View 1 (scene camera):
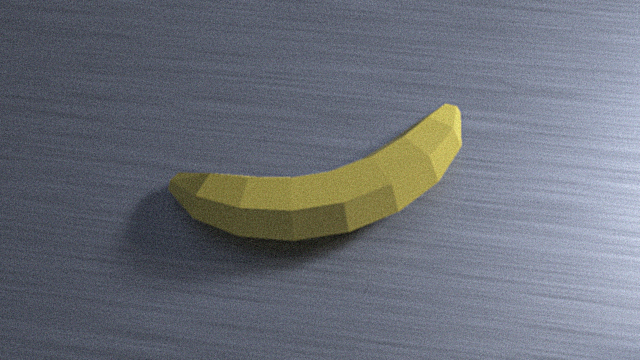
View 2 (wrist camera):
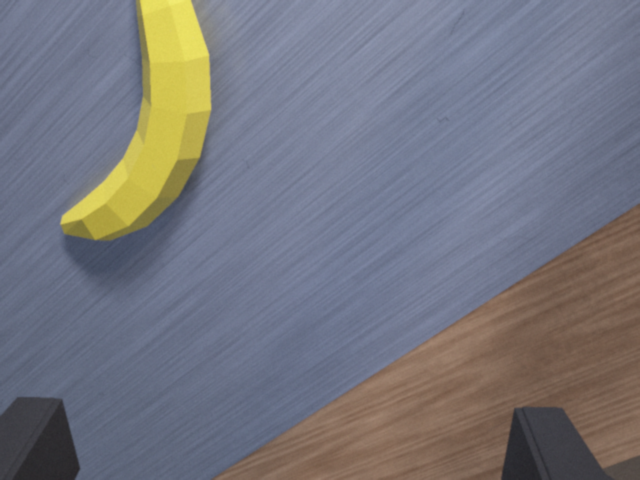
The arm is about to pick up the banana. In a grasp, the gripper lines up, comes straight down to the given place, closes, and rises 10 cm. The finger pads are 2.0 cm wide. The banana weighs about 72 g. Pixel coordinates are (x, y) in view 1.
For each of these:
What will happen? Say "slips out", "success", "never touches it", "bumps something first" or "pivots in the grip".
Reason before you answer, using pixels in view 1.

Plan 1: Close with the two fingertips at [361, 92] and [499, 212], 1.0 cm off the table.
Way in: clear.
The fingers overlap it by 1.6 cm from their tips.
Width at the pads: 3.0 cm
Once gripped, the pads press on it about 5° from head-on.
Weight: about 72 g
Center of mass: [332, 185], 5.0 cm horizontally from the middle of where it's gripped
The pads can hold that.
Answer: success
